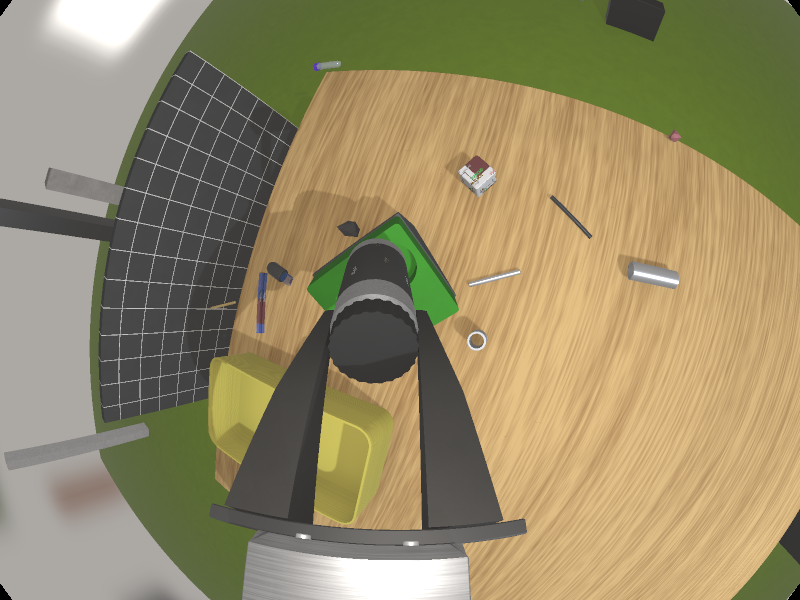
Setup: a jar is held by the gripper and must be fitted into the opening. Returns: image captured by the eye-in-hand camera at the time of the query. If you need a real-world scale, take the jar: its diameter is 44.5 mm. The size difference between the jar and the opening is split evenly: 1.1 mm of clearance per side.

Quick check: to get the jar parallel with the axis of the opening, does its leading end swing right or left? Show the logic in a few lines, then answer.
Leading end at (376, 265)
50 mm back along its center line: (375, 295)
If it were straight, that would be at (371, 294)
The difference has a component of 4.5 px right
At about 1.62 px/mm, that's 4.5 / 1.62 = 2.8 mm
Its back end leans asin(2.8 / 50) = 3° that way, so its leading end points left
So: Right
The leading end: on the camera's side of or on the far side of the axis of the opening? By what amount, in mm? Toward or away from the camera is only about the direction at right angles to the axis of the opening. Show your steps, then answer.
Leading end at (376, 265), opening at (390, 267)
Gap along the axis ≈ 31.5 mm
Pushed straight in, it lands at (379, 252)
Its miss has a component of 14.0 px towards the camera
Scale that way ≈ 1.08 px/mm
Offset = 14.0 / 1.08 = 13.0 mm
So: Camera's side, 13.0 mm
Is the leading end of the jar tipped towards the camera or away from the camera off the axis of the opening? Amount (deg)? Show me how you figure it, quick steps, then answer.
Leading end at (376, 265)
50 mm back along its center line: (375, 295)
If it were straight, that would be at (371, 294)
The difference has a component of 0.5 px away from the camera
At about 1.45 px/mm, that's 0.5 / 1.45 = 0.3 mm
Its back end leans asin(0.3 / 50) = 0° that way
So: 0°
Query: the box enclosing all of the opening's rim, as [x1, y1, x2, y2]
[363, 242, 416, 291]
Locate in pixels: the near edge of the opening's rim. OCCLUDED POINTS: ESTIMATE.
(393, 242)
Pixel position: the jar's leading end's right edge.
(402, 268)
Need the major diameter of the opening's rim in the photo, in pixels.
53 px
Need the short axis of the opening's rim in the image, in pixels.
49 px
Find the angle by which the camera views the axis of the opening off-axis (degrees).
21°
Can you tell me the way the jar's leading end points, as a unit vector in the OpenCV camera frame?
[-0.05, -0.47, 0.88]
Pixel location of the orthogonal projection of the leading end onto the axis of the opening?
(389, 282)
